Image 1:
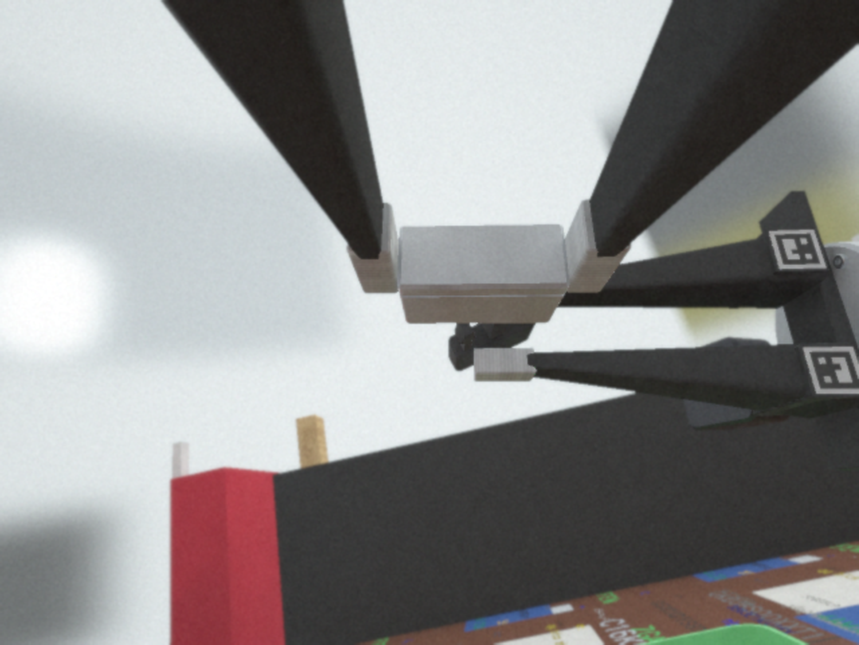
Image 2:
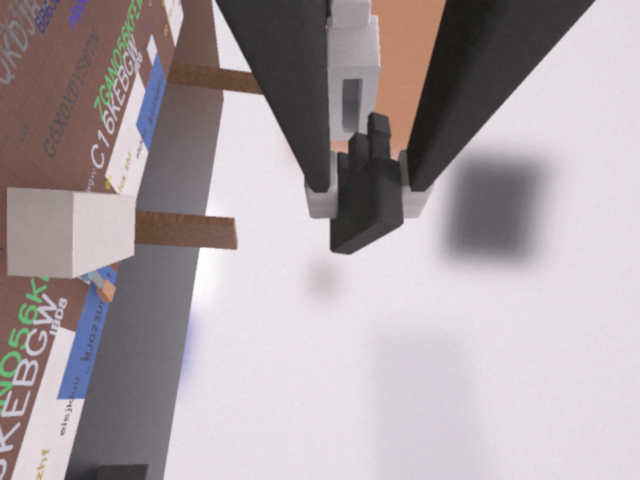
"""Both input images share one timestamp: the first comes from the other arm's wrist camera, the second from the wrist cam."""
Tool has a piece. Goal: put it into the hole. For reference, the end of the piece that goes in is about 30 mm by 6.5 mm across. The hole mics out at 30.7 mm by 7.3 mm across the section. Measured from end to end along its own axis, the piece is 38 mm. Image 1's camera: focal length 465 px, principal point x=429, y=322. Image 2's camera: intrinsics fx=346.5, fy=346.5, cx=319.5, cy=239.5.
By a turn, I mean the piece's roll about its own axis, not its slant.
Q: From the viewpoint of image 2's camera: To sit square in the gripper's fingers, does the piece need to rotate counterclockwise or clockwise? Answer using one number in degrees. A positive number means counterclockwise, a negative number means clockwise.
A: 25.5
